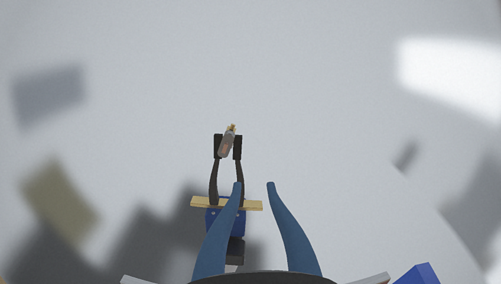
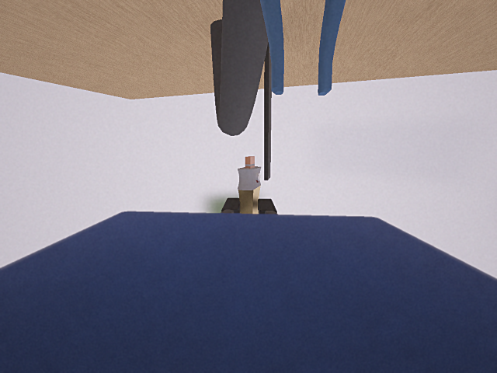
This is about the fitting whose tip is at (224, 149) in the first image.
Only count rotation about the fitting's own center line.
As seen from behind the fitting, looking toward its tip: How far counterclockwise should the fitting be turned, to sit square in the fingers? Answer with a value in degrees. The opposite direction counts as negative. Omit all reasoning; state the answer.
-17.7
